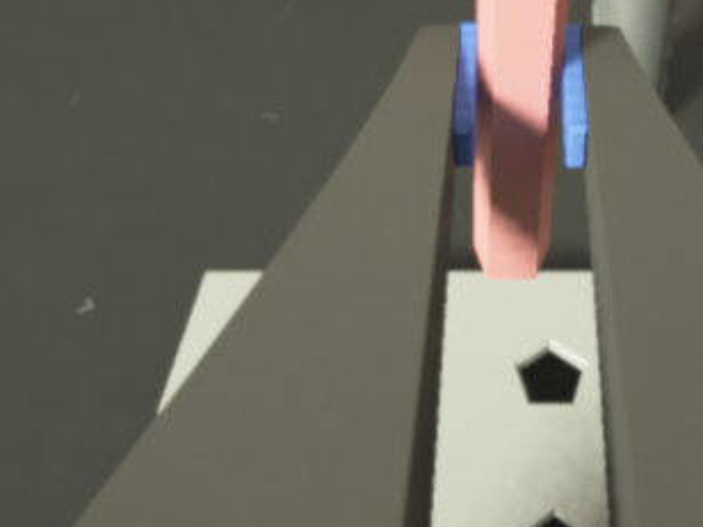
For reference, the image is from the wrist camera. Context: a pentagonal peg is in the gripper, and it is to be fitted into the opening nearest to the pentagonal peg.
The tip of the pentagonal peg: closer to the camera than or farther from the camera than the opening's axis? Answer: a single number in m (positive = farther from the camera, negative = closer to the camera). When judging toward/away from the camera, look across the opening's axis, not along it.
0.000
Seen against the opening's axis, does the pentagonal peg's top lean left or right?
right
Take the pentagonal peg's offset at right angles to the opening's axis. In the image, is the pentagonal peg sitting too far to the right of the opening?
No
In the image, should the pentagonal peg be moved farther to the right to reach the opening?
Yes
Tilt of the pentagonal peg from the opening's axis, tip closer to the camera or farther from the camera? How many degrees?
closer, 3°
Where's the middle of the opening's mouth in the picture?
(551, 374)
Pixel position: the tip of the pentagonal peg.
(511, 253)
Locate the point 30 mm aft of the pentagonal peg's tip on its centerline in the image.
(520, 73)
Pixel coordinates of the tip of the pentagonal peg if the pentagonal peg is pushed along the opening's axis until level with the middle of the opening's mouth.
(512, 370)
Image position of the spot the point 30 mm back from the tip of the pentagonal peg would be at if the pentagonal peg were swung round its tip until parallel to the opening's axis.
(510, 82)
